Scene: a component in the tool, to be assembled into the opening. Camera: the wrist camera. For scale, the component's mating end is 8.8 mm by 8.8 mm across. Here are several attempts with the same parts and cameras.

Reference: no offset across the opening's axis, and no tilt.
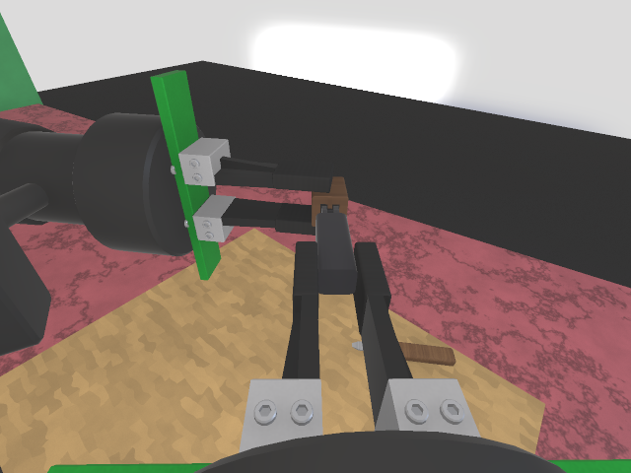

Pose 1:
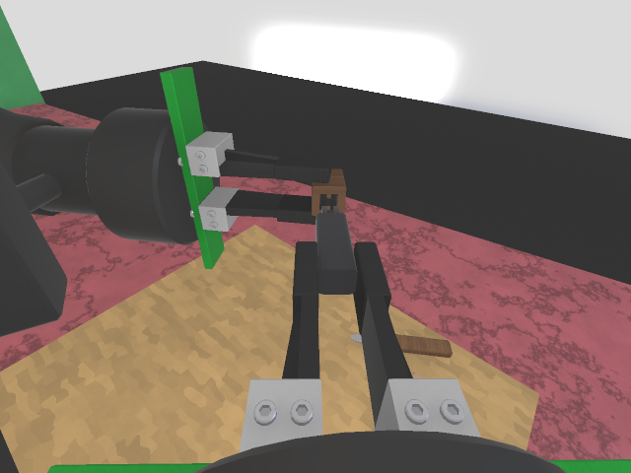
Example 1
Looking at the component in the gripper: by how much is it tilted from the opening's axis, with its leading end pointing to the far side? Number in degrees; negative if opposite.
0
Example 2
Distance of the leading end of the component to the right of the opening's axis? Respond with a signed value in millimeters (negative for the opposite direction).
0
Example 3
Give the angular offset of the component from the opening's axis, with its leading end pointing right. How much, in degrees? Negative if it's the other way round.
0
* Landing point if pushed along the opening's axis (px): [328, 202]
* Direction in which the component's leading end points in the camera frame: [-0.02, -0.57, 0.82]

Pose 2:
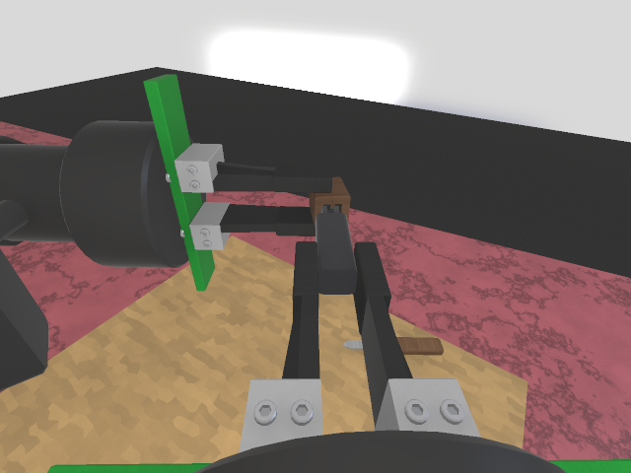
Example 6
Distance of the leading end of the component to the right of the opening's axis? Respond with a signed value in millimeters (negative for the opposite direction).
-1
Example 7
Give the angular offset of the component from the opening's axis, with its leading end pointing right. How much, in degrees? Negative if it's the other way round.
7
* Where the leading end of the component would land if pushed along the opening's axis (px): [329, 212]
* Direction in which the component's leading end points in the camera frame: [-0.02, -0.57, 0.82]

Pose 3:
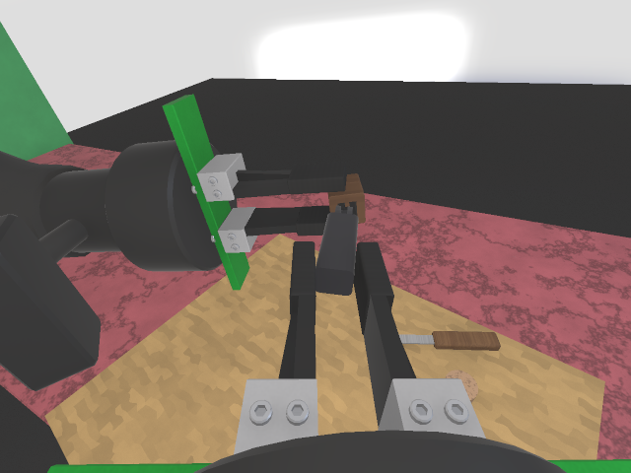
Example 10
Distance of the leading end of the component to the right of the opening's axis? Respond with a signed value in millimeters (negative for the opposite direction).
-2
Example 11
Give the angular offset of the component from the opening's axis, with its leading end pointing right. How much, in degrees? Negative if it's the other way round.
9
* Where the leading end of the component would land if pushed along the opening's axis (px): [343, 210]
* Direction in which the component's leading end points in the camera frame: [0.15, -0.56, 0.81]

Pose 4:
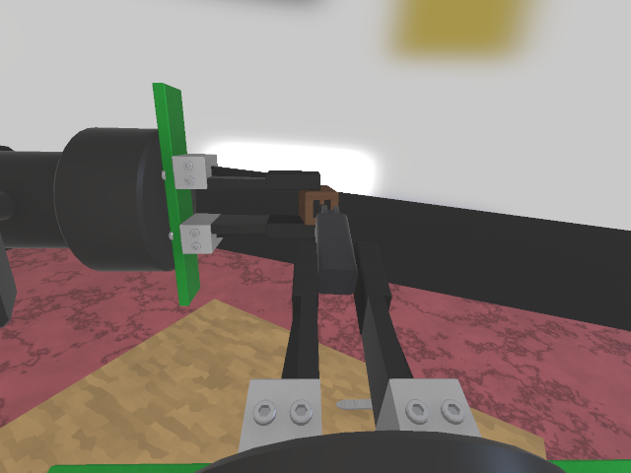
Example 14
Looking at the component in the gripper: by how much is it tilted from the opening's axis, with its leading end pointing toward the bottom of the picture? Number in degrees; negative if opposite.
-17
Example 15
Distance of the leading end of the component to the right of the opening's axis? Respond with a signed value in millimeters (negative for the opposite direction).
2
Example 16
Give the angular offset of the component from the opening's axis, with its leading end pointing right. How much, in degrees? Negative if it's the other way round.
10
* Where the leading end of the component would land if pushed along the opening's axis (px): [326, 209]
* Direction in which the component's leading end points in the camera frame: [-0.02, -0.57, 0.82]

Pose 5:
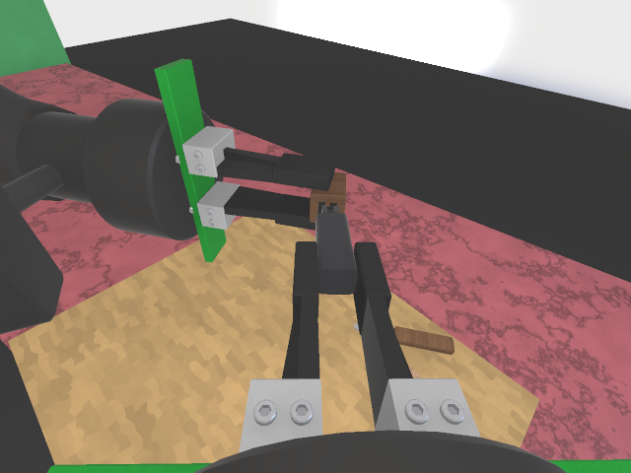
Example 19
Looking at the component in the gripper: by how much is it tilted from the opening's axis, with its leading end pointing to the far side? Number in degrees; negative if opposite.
5
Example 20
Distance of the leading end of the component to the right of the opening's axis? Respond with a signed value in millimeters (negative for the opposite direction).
1
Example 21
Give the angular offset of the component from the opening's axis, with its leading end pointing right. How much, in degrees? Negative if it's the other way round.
-5
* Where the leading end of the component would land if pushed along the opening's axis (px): [329, 210]
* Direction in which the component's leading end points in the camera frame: [-0.02, -0.57, 0.82]

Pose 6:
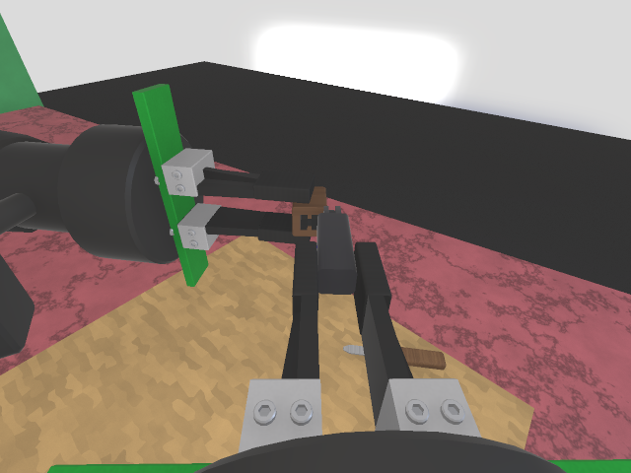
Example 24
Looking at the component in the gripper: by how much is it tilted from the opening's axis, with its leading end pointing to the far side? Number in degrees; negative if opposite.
0
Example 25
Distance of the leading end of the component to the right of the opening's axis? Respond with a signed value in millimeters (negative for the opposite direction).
12
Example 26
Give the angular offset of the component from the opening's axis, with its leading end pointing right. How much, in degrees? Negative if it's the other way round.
1
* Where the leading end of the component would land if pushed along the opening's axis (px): [331, 212]
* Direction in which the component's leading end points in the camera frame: [0.01, -0.57, 0.82]

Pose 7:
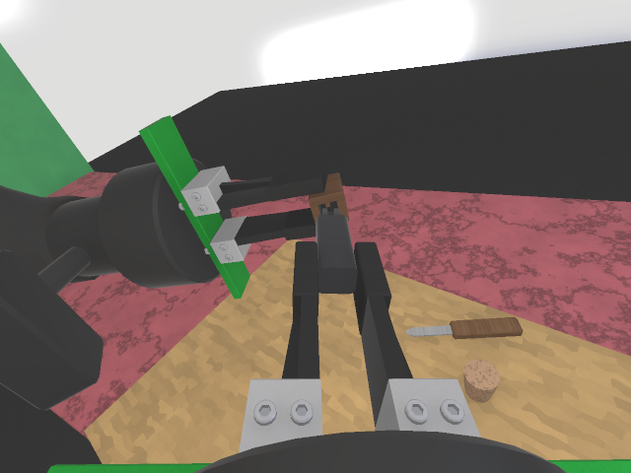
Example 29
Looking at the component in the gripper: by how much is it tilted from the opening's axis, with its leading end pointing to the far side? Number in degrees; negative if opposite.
2
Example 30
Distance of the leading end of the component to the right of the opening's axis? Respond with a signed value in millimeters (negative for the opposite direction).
0
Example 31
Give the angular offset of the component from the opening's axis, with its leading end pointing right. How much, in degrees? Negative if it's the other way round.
0
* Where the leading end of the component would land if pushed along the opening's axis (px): [330, 213]
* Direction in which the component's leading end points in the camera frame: [-0.01, -0.53, 0.85]
